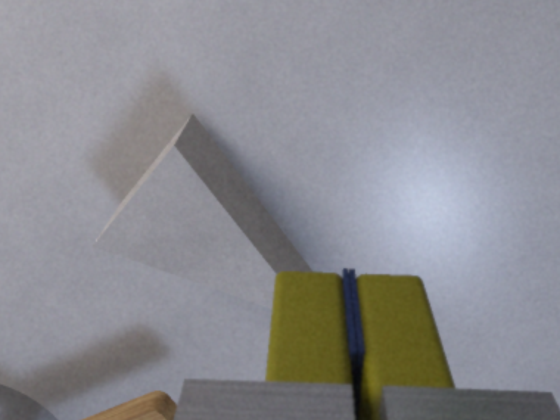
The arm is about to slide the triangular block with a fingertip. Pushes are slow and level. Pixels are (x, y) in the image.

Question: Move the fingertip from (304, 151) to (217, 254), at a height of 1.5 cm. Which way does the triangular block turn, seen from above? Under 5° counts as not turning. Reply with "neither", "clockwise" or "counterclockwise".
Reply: clockwise
